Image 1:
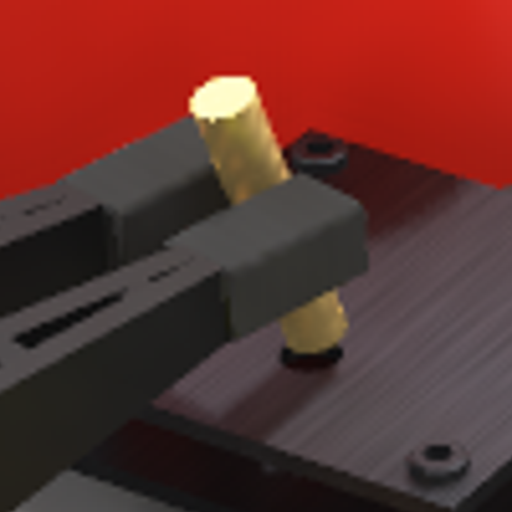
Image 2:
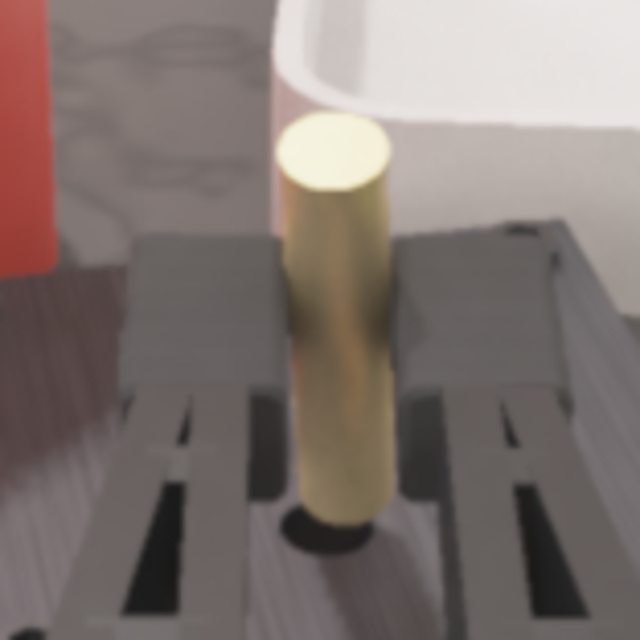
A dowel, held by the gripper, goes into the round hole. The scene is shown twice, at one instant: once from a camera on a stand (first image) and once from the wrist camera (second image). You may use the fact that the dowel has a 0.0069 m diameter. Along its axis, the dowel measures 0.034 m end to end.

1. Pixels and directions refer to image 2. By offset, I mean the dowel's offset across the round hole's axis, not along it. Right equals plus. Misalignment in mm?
1.4 mm
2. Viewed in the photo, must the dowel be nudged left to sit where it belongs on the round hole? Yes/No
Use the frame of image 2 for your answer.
Yes
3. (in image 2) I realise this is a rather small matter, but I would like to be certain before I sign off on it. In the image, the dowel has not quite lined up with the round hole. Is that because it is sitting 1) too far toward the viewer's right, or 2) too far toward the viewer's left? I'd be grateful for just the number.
1
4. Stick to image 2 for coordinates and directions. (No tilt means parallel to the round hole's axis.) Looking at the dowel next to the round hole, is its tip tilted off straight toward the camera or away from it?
Its tip is tilted off away from the camera.
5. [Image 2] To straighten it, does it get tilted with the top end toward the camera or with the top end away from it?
Top away
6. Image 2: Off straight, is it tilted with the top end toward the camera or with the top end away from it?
Top toward
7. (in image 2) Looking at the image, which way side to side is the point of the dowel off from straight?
Right
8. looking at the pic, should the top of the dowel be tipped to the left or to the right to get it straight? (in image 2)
right
